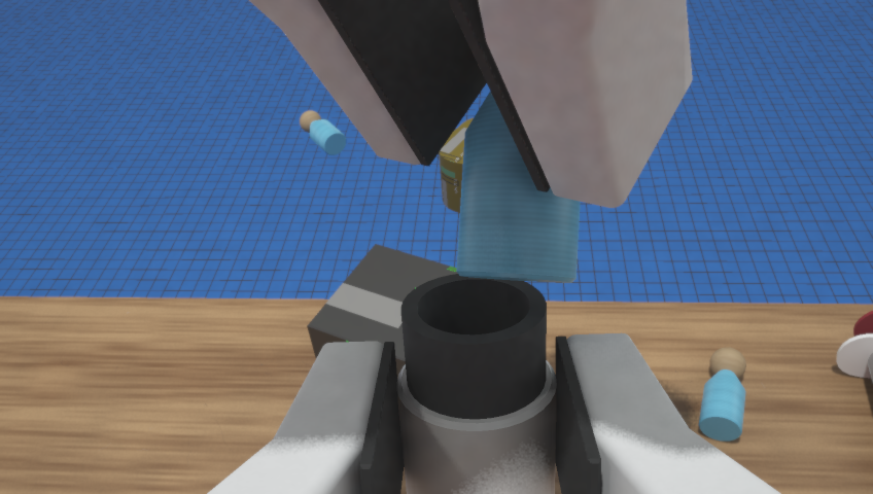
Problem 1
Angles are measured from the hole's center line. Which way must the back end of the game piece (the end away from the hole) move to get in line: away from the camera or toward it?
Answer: Toward it

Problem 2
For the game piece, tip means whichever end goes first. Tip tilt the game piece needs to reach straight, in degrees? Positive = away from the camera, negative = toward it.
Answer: +28.6°

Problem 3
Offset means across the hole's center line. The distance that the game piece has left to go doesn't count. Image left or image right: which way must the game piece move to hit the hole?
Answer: Image left

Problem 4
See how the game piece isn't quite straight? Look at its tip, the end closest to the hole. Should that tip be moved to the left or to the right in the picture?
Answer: Right

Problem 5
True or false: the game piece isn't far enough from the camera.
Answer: True
